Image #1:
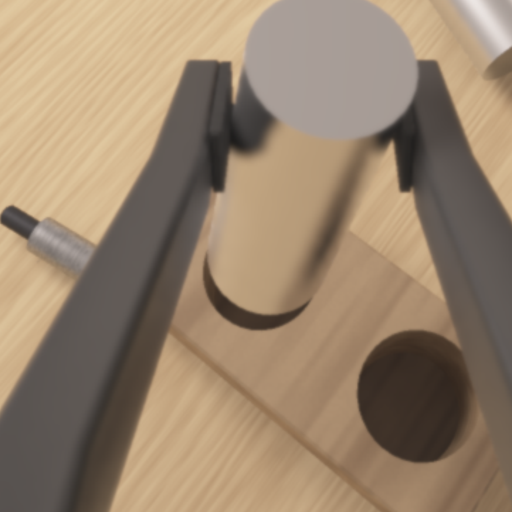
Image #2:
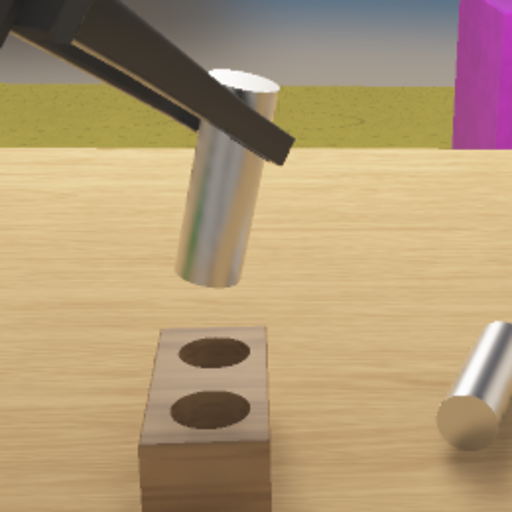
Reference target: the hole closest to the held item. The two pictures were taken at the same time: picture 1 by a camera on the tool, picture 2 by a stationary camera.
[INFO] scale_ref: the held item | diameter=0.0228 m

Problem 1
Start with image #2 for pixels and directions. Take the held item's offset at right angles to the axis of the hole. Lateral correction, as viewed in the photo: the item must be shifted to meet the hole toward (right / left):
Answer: Right
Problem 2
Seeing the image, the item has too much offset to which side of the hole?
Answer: The left
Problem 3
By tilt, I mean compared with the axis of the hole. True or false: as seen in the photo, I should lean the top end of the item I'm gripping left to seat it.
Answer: True
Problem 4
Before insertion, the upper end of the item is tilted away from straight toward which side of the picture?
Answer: Right
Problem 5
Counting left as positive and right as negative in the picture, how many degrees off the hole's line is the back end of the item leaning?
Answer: -11°
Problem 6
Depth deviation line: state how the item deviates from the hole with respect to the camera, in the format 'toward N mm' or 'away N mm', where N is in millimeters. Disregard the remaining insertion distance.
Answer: toward 4.7 mm
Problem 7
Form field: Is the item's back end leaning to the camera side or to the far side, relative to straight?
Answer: The back end leans 3° to the camera side.
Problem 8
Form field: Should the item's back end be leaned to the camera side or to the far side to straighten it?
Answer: The back end should be leaned 3° to the far side.
